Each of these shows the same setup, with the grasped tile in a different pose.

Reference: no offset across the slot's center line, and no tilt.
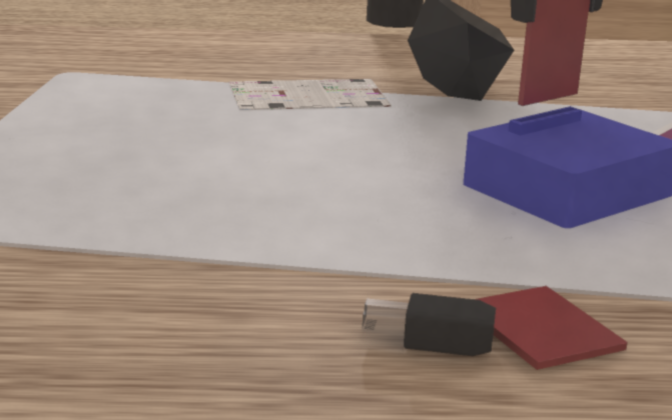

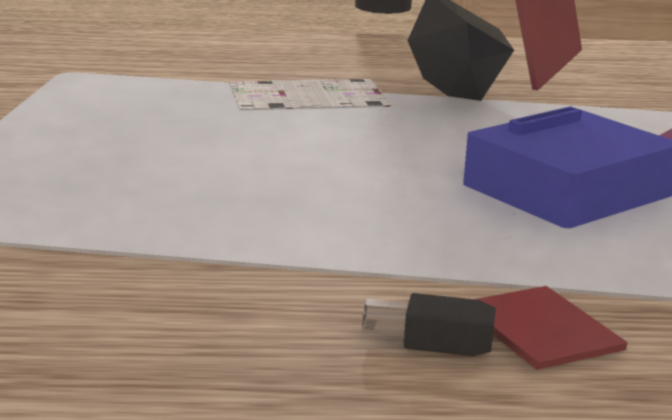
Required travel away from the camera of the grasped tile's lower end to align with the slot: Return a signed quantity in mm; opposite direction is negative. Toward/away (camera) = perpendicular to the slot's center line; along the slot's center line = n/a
-2.3
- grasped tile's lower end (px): [557, 69]

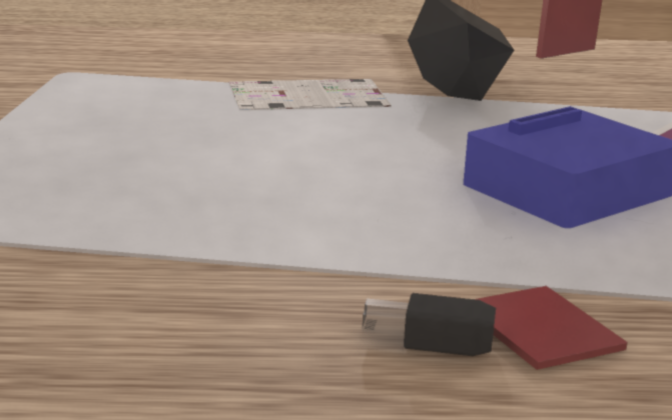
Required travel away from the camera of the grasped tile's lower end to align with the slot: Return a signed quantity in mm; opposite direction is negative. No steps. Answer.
-3.6
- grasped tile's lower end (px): [565, 53]

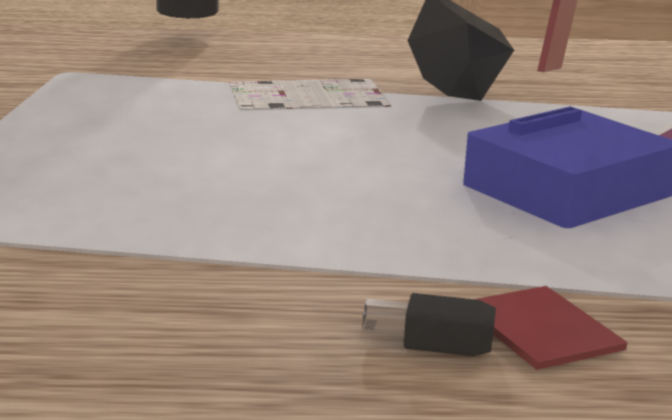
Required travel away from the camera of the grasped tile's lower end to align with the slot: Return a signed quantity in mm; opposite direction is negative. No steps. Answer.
6.8
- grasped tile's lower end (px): [549, 69]

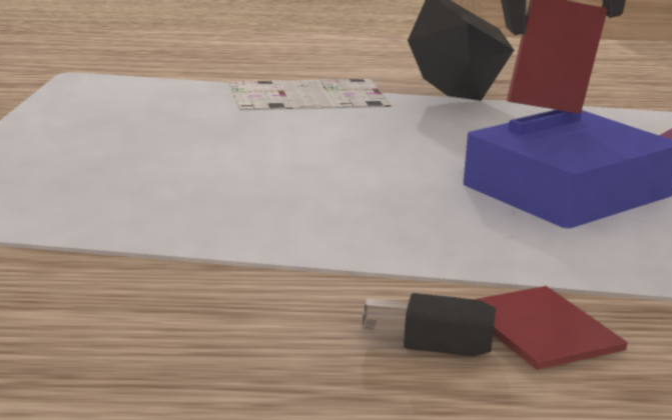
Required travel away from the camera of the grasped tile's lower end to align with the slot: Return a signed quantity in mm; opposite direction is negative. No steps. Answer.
1.7
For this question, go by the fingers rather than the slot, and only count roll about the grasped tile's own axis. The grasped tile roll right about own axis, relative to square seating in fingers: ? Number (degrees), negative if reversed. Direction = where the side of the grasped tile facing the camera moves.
2
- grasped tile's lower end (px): [543, 107]

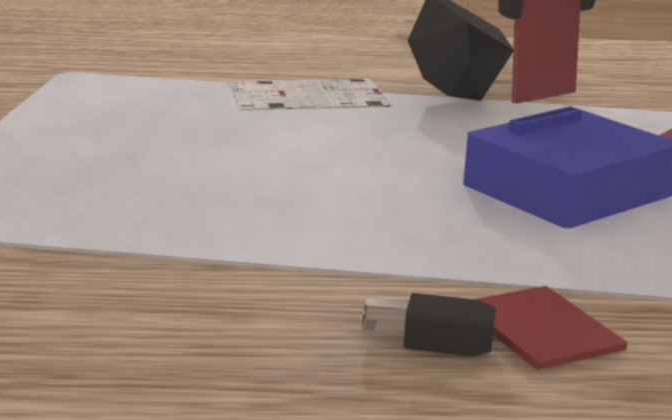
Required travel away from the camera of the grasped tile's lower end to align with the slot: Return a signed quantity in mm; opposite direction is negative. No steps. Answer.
2.0
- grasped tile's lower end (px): [544, 97]

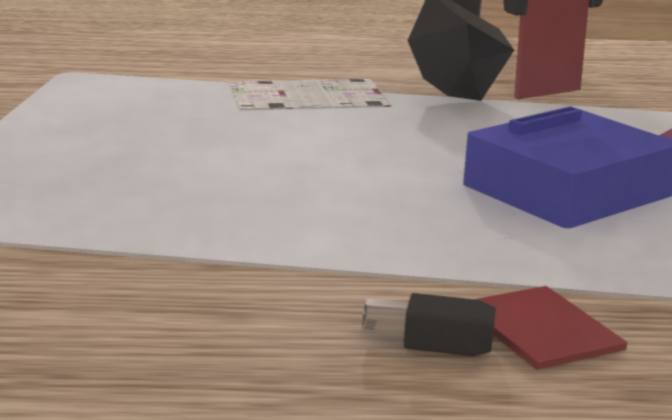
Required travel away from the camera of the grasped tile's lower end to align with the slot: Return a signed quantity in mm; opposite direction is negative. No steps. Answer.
-3.7
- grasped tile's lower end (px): [547, 94]

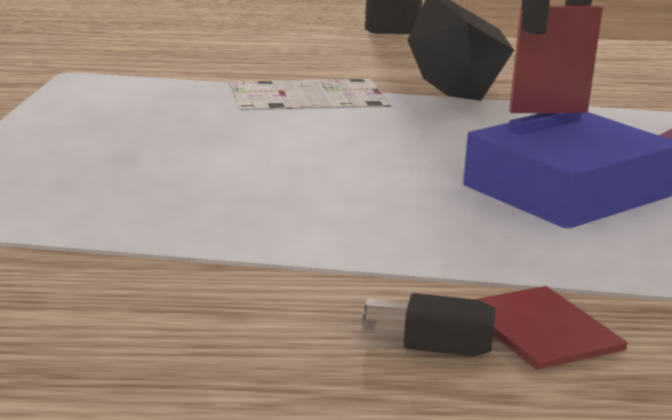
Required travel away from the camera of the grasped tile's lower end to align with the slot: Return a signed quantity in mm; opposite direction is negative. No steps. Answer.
2.5
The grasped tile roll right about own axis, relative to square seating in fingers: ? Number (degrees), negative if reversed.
-29
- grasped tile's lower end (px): [548, 112]
